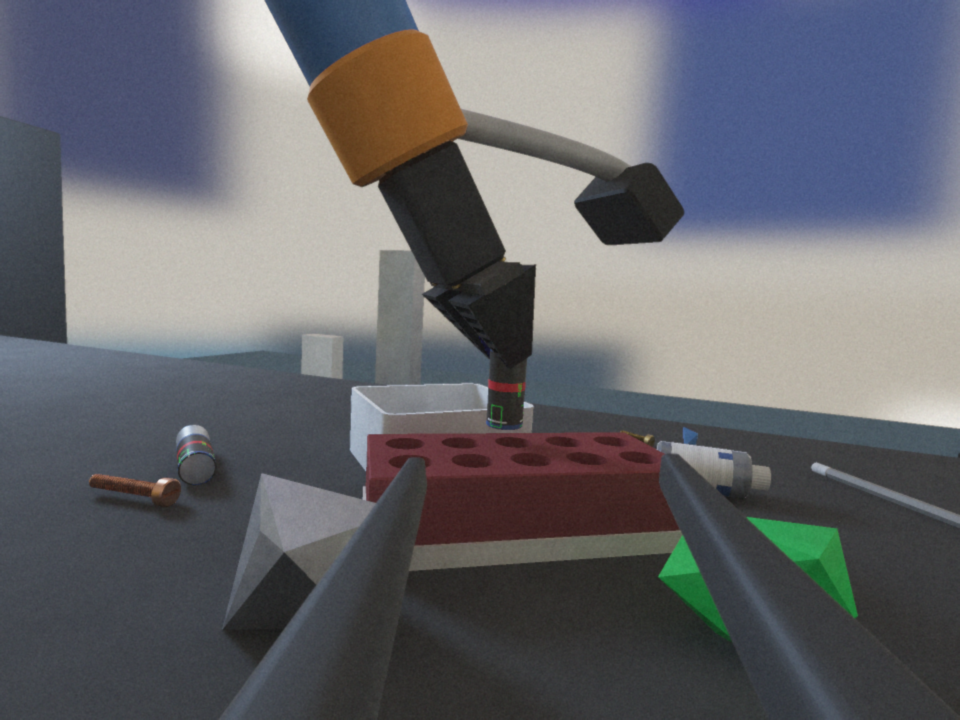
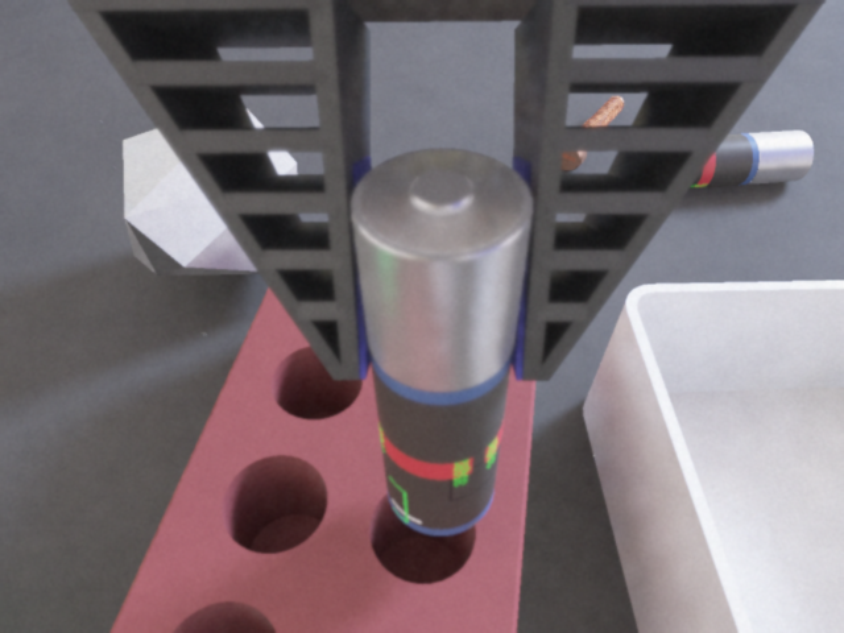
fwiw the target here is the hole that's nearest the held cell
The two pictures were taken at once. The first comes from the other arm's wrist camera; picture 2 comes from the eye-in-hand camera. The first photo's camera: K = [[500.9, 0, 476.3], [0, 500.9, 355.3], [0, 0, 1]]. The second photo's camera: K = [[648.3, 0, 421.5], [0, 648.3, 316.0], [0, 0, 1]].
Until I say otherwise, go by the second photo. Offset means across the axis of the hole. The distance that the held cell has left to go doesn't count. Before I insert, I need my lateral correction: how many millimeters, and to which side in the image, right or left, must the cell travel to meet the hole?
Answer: 2.6 mm, left
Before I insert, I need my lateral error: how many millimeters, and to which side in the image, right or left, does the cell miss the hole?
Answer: 2.6 mm, right
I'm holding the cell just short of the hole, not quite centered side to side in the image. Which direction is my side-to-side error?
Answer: Rightward.
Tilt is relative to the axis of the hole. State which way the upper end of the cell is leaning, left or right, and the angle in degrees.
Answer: Left, 3 degrees
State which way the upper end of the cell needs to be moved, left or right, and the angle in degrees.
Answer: Right, 3 degrees
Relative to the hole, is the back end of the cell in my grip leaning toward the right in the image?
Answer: No
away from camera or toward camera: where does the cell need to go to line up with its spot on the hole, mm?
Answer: toward camera, 5.4 mm
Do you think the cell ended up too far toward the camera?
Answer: No
